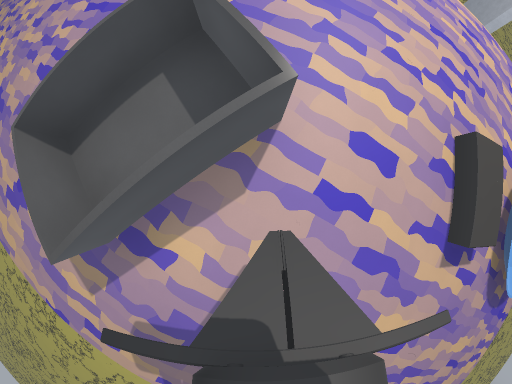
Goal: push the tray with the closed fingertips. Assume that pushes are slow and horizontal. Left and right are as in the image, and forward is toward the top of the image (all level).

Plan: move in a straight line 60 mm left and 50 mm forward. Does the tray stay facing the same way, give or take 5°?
Yes.
